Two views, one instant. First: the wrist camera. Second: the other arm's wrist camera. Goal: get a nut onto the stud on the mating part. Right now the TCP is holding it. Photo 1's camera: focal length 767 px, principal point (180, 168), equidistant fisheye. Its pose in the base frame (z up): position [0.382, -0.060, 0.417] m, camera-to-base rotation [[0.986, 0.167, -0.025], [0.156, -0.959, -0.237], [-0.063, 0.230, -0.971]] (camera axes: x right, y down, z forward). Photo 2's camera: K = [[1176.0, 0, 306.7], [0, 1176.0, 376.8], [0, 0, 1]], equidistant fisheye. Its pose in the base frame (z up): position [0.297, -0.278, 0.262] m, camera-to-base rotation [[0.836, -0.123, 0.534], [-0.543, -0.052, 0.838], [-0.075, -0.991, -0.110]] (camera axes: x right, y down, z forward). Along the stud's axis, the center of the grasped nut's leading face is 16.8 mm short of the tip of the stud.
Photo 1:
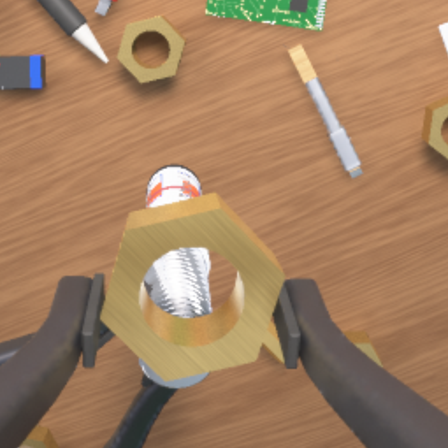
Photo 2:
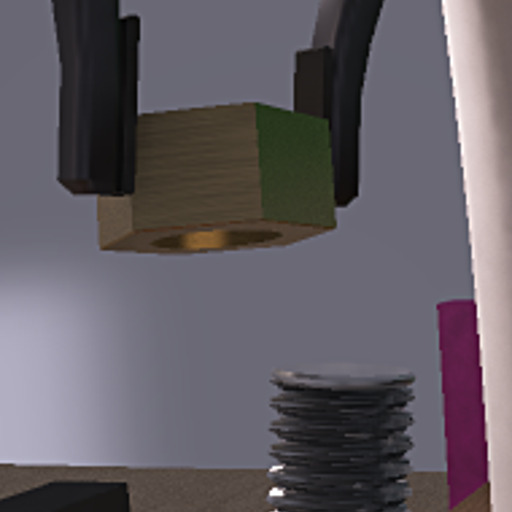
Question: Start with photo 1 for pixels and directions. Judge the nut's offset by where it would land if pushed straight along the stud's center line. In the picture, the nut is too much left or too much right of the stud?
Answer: Too much right

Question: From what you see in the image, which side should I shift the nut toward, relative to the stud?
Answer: The left

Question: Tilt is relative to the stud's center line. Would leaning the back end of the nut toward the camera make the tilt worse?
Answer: Yes

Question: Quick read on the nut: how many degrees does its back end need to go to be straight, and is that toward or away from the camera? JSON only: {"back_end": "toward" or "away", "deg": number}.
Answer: {"back_end": "away", "deg": 8.6}

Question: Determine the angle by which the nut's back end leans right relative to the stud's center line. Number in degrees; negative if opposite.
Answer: 0.3

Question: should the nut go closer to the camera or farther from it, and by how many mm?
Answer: farther from the camera, 31 mm

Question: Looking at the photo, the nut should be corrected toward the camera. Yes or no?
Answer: No
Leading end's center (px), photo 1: (189, 273)
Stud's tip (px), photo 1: (177, 358)
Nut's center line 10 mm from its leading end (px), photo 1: (191, 287)
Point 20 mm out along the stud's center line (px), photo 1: (178, 402)
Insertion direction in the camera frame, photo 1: [-0.02, -0.29, 0.96]
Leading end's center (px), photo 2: (216, 239)
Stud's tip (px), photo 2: (343, 369)
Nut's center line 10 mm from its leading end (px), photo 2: (212, 175)
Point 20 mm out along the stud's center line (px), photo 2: (347, 217)
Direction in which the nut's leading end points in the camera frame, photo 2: [0.07, 1.00, 0.00]
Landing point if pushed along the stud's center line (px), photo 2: (213, 349)
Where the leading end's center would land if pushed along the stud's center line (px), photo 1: (187, 243)

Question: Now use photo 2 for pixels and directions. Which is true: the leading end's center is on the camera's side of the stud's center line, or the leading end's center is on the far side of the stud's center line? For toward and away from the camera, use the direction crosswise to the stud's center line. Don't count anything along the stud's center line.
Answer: Far side

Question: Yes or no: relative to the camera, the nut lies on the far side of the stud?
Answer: Yes

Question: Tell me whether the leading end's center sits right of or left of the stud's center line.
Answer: Left

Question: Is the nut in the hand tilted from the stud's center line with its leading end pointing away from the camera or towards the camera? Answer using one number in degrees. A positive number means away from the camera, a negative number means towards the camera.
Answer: -6.6

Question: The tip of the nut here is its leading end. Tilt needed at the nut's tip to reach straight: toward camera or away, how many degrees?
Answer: Away, 6.6°
